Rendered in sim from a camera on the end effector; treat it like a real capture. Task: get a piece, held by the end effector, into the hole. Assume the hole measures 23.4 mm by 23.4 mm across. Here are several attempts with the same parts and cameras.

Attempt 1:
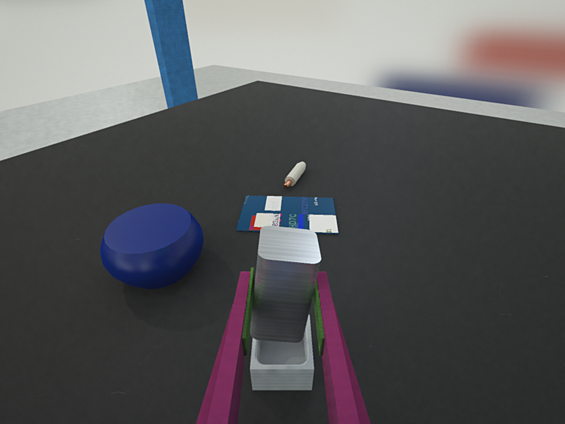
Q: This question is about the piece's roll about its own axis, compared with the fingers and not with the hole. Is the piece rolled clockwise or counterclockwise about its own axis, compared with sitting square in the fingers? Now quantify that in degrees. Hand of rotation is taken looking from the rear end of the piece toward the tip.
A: 0°
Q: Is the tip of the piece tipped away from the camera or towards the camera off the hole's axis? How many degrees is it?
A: towards, 7°
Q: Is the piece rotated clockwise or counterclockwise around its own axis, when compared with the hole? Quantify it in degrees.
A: 0°
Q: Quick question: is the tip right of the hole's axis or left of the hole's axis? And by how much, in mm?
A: left, 2 mm
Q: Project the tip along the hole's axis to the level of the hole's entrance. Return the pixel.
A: (277, 339)

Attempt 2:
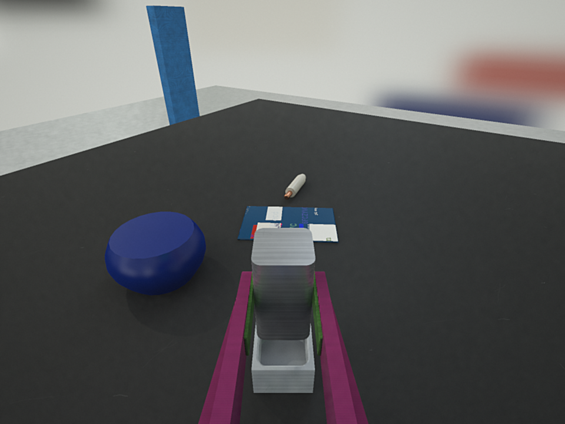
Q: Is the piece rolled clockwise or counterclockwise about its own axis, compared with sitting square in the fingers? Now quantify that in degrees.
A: 0°
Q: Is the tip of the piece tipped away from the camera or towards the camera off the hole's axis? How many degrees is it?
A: 0°
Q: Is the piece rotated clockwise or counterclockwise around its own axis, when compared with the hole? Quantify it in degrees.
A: 0°
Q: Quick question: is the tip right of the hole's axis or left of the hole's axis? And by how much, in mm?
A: 0 mm
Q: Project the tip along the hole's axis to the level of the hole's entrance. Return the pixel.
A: (283, 341)

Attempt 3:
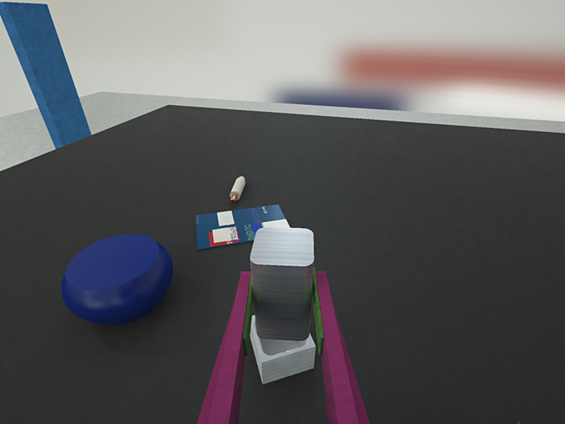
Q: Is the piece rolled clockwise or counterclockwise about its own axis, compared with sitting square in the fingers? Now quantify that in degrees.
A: clockwise, 4°
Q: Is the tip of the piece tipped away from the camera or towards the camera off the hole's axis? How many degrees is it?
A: 0°
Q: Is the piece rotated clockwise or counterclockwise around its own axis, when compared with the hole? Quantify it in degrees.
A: clockwise, 22°
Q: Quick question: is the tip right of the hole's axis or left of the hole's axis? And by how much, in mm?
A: right, 2 mm
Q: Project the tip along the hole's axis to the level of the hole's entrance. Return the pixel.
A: (283, 350)

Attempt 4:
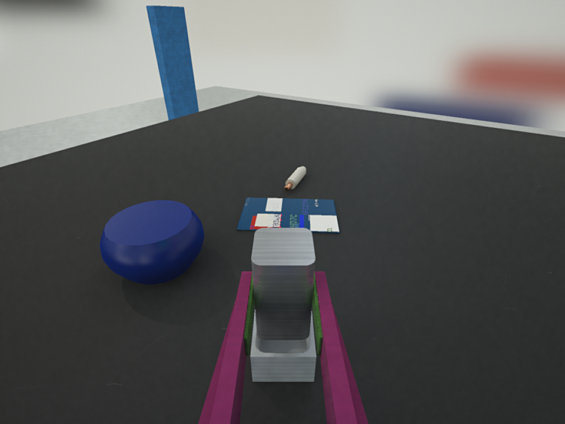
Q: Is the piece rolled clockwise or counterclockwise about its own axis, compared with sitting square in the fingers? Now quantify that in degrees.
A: 0°
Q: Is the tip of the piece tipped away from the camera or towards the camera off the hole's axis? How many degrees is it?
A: 0°
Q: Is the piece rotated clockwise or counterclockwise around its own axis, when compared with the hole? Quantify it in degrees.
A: 0°
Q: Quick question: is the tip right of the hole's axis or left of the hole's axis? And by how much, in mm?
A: 0 mm
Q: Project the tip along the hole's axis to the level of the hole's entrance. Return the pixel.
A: (283, 328)

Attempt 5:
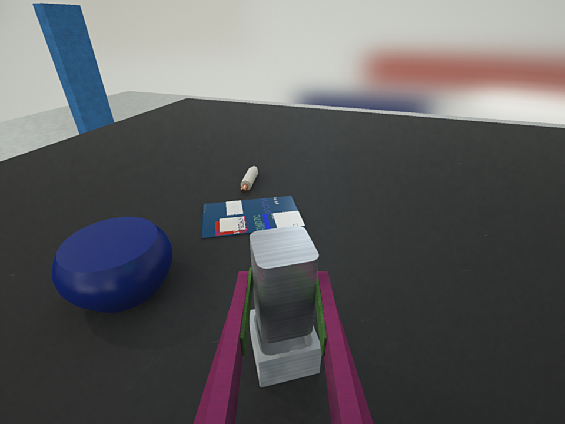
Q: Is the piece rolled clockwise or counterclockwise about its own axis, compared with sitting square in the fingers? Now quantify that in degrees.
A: counterclockwise, 14°
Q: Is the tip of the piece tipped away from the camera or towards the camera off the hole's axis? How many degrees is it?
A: 0°
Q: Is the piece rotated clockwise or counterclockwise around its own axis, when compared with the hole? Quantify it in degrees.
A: 0°
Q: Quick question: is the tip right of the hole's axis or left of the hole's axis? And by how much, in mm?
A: 0 mm
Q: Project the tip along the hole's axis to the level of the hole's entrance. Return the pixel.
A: (282, 328)

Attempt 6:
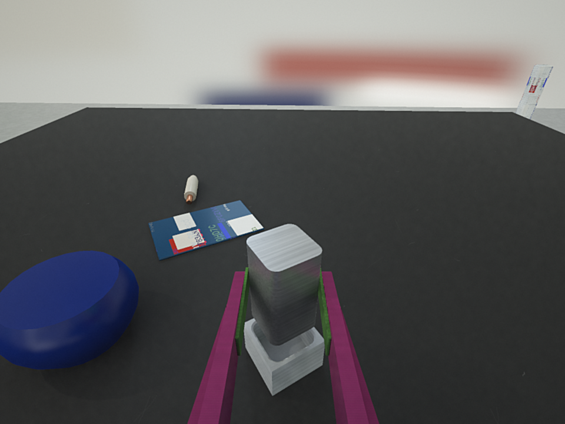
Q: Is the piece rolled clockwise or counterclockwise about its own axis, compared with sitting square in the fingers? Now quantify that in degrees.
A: counterclockwise, 31°
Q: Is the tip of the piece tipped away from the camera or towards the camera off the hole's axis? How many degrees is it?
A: 0°
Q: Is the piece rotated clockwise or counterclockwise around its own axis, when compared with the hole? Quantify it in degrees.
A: 0°
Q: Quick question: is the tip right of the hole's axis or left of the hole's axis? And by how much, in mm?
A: 0 mm
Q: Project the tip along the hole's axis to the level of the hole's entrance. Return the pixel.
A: (283, 331)

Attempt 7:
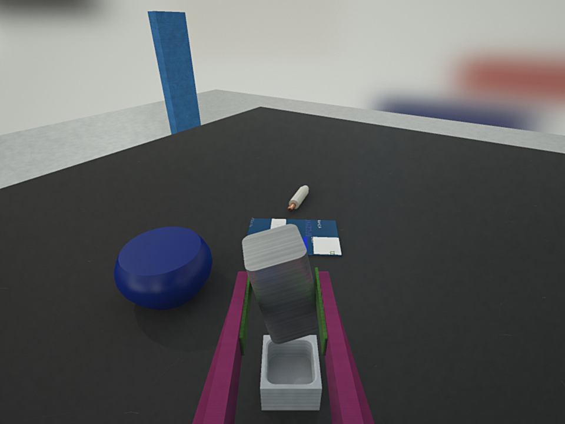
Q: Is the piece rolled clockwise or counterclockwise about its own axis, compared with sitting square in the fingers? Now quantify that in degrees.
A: counterclockwise, 11°
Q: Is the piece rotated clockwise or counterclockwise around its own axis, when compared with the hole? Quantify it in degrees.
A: counterclockwise, 11°
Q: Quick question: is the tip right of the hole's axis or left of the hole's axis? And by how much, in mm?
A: right, 1 mm
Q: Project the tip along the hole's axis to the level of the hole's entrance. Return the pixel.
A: (292, 355)

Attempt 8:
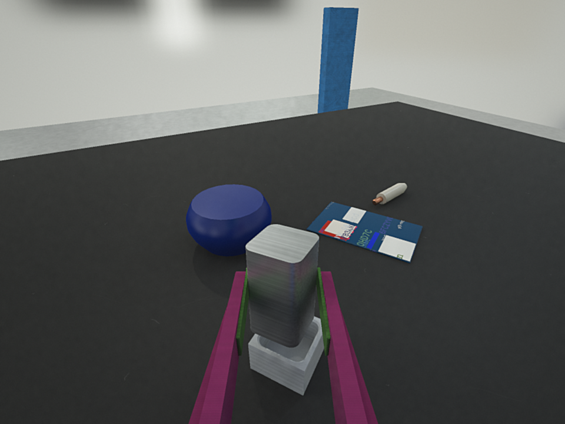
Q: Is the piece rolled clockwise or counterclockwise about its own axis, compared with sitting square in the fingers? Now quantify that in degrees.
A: clockwise, 27°
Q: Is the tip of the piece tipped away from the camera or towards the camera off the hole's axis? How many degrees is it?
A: towards, 6°
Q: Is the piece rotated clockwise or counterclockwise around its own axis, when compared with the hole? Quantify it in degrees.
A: 0°
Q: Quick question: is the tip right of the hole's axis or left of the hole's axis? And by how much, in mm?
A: left, 3 mm
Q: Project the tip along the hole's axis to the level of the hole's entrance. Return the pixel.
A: (283, 338)
